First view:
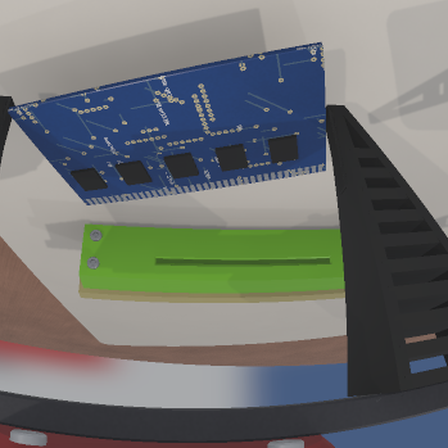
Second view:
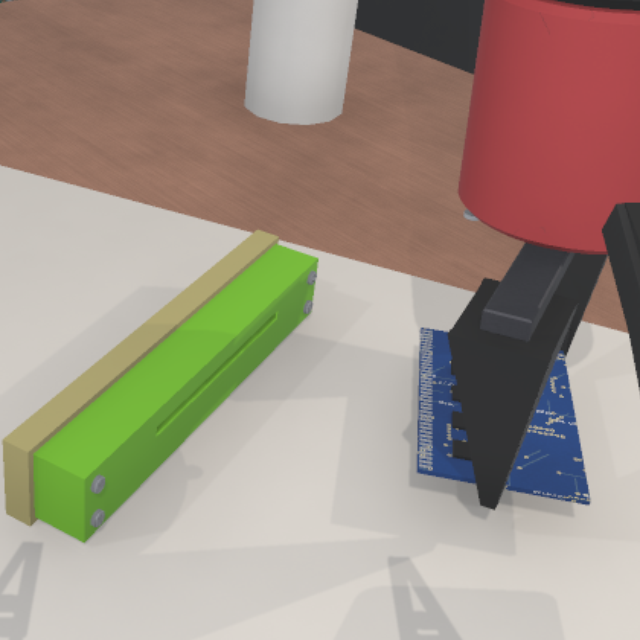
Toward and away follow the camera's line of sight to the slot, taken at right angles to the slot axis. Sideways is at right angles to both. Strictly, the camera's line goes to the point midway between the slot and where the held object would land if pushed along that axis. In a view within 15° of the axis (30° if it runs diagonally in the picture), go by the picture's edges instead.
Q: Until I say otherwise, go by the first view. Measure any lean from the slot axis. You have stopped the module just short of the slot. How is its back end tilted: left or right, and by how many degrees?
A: Left, 19°
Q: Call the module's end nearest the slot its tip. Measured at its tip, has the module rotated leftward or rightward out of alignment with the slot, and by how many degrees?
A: Rightward, 19°
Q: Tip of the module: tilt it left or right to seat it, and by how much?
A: Left by 19°
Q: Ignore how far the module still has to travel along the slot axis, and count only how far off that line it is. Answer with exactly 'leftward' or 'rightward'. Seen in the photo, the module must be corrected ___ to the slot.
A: rightward
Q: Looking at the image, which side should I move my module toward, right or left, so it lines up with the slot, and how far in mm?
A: Right, 25.3 mm
